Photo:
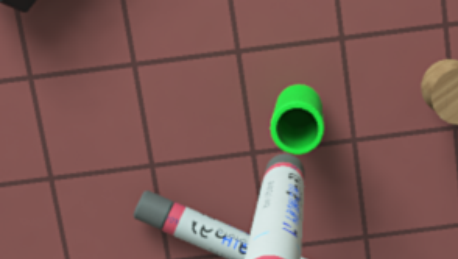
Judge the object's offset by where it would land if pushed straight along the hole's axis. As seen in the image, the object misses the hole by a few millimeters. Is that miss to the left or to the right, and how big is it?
To the left, 3 mm
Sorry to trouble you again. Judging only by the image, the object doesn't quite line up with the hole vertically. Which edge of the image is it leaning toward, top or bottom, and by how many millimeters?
Bottom, 9 mm
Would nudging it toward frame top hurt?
No
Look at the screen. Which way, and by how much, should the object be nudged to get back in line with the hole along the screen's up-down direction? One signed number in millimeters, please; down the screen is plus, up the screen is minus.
-9 mm
